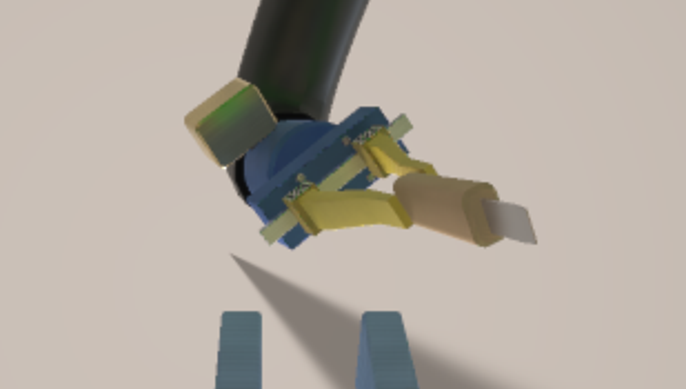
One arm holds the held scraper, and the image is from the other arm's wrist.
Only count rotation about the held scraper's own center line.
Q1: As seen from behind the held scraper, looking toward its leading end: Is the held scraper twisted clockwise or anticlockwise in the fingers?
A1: anticlockwise
